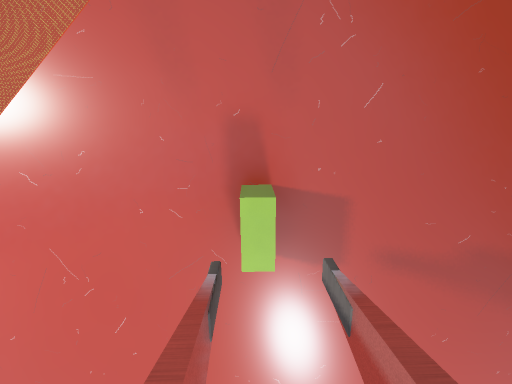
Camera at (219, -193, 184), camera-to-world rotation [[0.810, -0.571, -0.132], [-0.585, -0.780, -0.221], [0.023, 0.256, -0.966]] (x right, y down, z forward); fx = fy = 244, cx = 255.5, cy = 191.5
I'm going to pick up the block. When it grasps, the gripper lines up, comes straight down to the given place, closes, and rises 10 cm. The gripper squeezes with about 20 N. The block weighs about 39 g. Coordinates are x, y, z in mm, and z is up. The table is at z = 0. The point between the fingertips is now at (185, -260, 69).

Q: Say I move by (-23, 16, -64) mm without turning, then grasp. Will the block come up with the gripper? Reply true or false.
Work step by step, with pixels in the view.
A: Open fingertips: (196, 226) and (264, 224)
Their height above the table: 4 mm
Way in: a finger hits the block at (274, 250).
Answer: false

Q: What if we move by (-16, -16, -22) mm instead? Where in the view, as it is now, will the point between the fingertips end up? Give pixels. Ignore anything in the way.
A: (263, 281)

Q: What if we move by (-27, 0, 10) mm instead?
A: (231, 309)

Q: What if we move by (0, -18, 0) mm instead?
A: (290, 294)

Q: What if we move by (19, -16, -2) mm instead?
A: (316, 272)

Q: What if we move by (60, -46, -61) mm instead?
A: (360, 228)

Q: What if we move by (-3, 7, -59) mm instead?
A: (257, 222)

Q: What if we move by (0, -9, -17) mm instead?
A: (277, 265)
